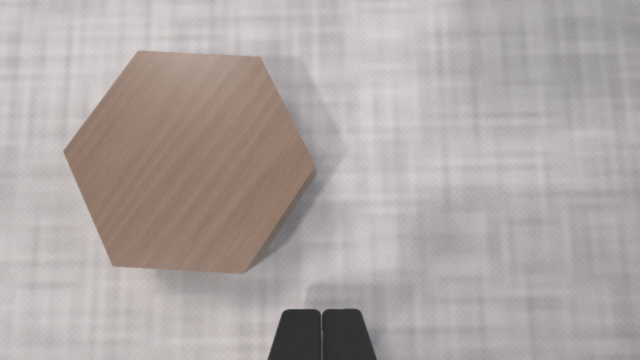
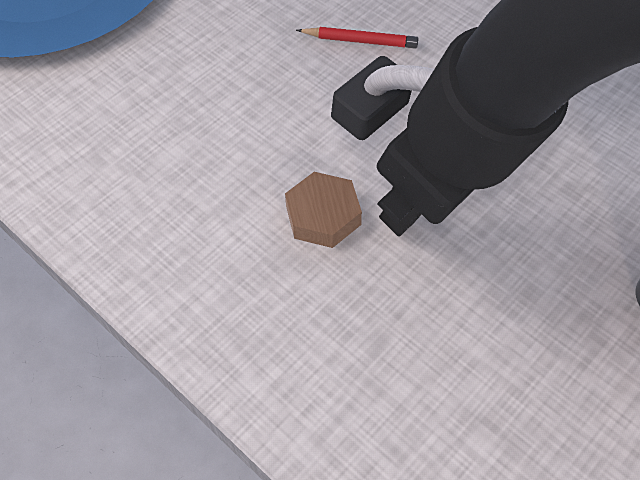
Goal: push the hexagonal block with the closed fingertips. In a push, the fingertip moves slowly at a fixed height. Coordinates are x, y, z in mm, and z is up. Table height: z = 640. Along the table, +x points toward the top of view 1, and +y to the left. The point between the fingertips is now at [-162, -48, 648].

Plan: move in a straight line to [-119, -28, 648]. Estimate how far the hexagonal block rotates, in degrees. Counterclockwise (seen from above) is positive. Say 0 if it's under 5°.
17
